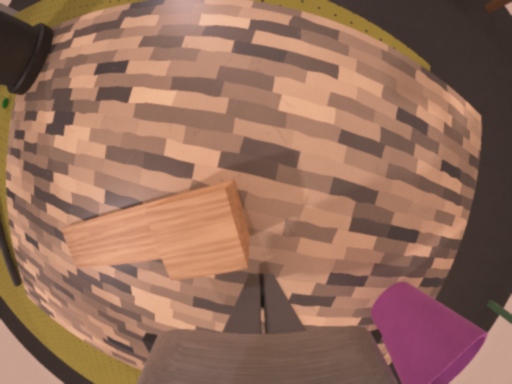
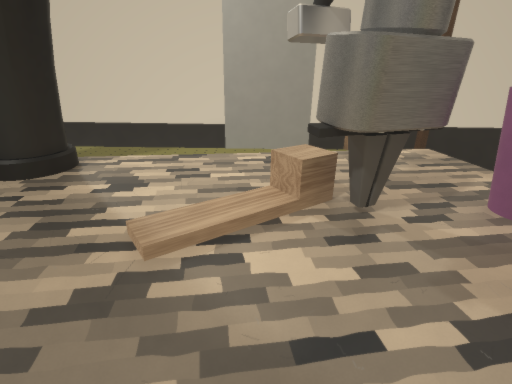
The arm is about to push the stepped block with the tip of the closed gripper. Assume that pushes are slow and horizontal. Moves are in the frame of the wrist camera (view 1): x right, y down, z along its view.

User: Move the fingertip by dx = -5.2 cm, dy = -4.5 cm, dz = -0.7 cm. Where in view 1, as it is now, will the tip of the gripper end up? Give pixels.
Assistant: (177, 213)

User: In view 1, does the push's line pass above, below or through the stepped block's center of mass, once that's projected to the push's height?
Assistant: Above it

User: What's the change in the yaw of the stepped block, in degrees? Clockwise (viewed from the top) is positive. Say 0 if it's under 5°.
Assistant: -18
